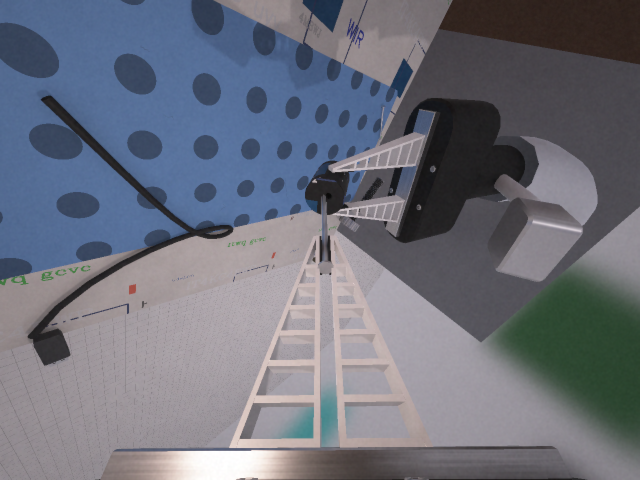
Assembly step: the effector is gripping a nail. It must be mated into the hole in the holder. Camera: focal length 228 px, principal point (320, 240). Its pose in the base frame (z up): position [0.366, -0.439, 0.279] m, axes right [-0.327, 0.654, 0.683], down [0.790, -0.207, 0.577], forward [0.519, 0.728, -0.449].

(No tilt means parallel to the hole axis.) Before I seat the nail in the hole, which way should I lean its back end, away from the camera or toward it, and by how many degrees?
Away from the camera, by 4 degrees.

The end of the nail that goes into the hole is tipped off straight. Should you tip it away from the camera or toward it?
toward

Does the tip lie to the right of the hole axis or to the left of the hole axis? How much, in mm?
3.5 mm left

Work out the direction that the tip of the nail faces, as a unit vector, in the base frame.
[-0.02, 0.72, -0.69]

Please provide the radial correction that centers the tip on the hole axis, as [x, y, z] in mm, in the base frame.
[0.0, 2.0, 2.9]

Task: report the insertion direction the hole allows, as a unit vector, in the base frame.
[-0.09, 0.83, -0.56]
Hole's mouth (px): (328, 196)
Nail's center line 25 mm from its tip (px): (324, 210)
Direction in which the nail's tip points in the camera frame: [0.00, -0.57, 0.82]
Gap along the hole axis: 0.2 mm
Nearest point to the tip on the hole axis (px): (328, 196)
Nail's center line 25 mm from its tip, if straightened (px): (316, 210)
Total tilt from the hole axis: 11°
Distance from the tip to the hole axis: 3.5 mm
